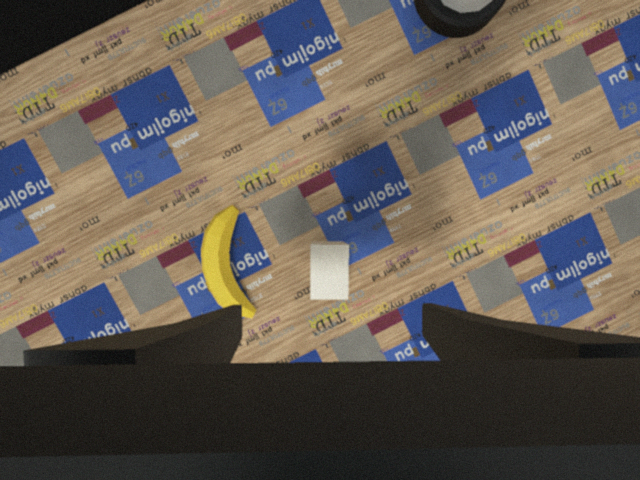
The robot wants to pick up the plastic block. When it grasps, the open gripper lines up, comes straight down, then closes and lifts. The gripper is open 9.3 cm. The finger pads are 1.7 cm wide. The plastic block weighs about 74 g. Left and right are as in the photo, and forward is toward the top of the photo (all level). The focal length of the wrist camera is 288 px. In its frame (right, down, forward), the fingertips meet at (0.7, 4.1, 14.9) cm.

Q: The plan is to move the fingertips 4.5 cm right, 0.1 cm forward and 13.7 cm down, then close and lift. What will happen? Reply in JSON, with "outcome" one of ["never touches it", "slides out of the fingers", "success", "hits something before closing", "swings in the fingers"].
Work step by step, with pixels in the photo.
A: Open fingertips: (321, 272) and (414, 272)
Their height above the table: 2.0 cm
Way in: a finger hits the plastic block at (322, 285).
Answer: {"outcome": "hits something before closing"}

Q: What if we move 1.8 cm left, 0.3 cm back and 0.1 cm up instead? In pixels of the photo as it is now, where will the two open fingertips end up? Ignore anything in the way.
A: (206, 328) and (387, 326)

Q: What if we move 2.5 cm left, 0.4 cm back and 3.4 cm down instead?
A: (215, 309) and (362, 308)
